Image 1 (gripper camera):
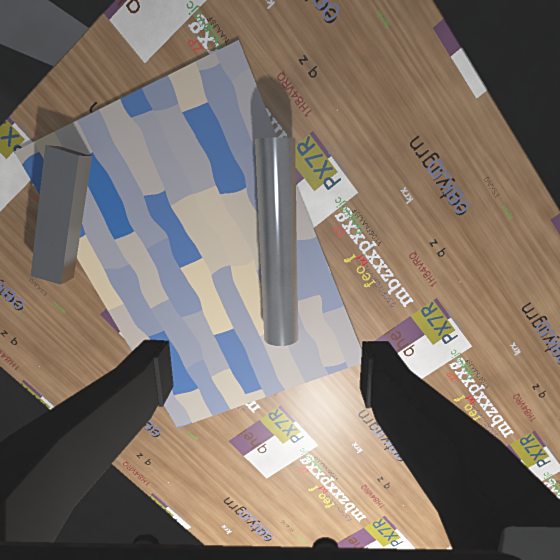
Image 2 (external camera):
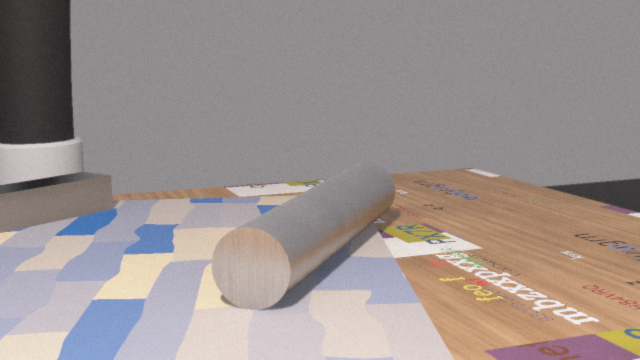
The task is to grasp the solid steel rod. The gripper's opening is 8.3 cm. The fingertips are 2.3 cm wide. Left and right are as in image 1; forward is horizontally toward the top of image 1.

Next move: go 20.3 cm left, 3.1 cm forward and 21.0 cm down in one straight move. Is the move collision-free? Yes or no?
Yes
